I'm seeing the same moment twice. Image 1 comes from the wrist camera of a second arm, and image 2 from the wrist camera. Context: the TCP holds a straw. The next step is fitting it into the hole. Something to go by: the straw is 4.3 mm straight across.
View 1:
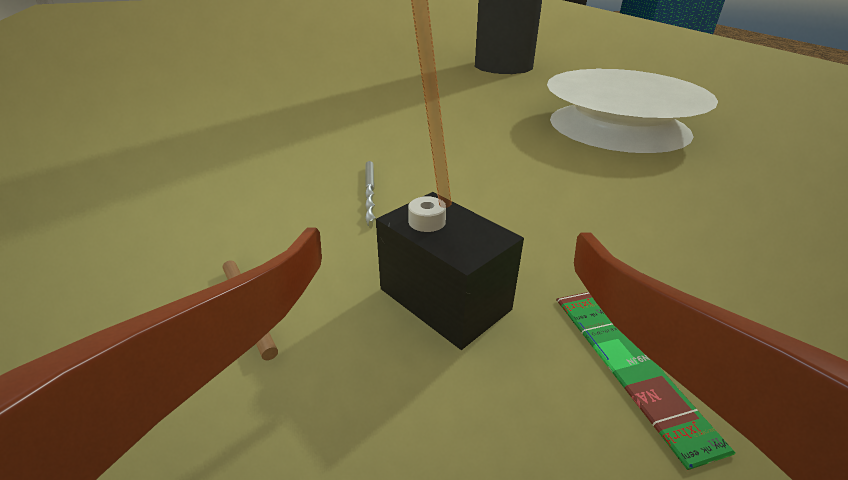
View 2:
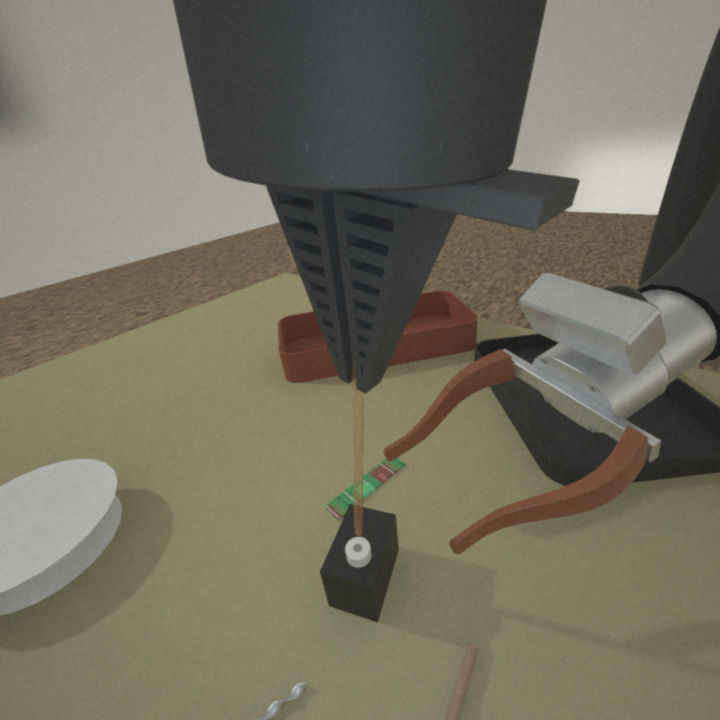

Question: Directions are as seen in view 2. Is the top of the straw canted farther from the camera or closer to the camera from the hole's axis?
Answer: Closer
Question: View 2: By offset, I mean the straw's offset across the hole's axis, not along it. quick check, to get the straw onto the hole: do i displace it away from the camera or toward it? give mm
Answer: toward the camera, 7.0 mm
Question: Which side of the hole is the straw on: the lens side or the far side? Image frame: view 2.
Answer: the far side
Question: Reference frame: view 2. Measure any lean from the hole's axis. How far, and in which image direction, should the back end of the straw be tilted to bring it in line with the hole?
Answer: 5° to the left
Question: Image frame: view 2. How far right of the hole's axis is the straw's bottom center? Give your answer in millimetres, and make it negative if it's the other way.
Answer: +1.9
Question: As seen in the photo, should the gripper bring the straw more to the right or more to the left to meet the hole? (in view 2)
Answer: It should bring it more to the left.
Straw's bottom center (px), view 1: (445, 204)
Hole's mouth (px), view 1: (427, 205)
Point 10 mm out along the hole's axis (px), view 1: (427, 179)
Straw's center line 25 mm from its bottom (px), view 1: (436, 136)
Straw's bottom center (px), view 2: (358, 532)
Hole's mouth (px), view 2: (357, 547)
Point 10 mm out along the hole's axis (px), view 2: (355, 535)
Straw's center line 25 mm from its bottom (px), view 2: (358, 505)
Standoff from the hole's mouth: 2.8 mm
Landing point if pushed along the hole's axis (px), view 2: (359, 535)
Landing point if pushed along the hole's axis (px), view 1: (445, 211)
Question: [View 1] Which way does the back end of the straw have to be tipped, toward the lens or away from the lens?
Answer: Away from the lens
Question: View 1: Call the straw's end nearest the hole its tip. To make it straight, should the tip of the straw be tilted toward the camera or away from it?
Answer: The tip should be tilted 3° toward the camera.
